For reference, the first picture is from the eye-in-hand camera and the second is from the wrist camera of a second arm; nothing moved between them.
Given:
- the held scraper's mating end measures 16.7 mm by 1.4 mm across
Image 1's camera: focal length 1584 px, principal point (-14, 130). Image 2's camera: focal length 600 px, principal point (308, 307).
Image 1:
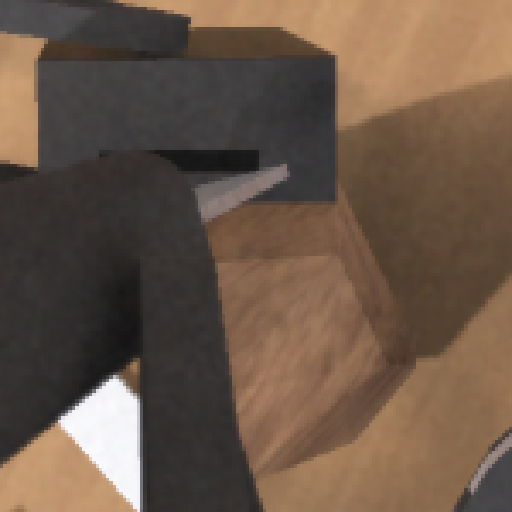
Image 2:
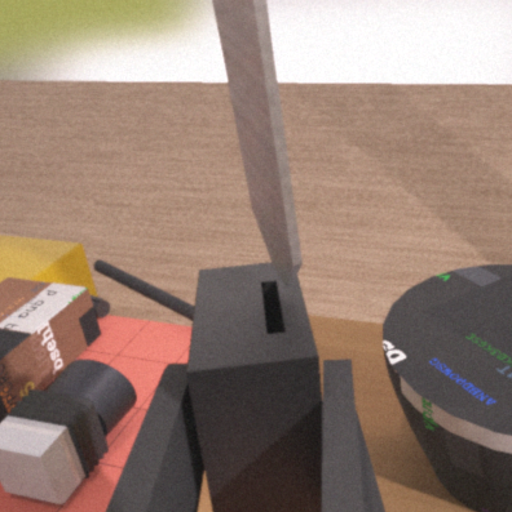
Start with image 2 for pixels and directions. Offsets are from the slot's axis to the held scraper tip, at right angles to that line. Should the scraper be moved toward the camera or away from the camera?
toward the camera
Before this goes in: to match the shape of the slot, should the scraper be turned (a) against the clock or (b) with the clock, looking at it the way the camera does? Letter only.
b
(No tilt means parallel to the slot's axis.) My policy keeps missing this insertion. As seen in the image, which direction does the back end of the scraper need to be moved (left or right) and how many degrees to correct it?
Right, 3 degrees
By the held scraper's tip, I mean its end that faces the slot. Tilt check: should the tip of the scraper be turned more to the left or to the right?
left
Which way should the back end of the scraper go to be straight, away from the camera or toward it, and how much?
Away from the camera, 15 degrees.
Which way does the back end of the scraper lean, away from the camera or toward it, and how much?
Toward the camera, 15 degrees.
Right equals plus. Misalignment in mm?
2.0 mm
